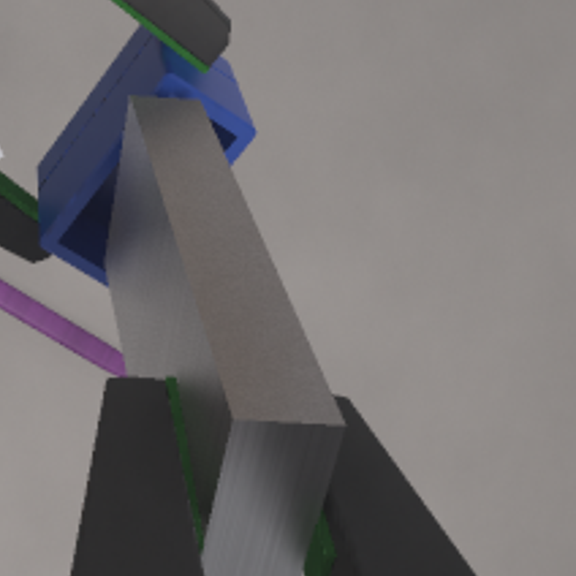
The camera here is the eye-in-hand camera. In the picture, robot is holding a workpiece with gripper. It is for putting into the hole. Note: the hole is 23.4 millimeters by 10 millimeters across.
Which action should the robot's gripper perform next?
Swing the workpiece's rear end 2° to the left, pivoting on its tip. Roll it 28° clockwise, as seen from its rear end. Shift the workpiece 0.8 mm to the left and 2.5 mm away from the viewer. Then slide it straight in.
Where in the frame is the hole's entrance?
[144, 191]
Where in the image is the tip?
[150, 185]
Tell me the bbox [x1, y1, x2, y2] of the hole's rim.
[56, 93, 237, 280]
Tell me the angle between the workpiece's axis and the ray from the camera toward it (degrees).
25°
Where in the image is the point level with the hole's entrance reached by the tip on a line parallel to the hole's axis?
[147, 171]
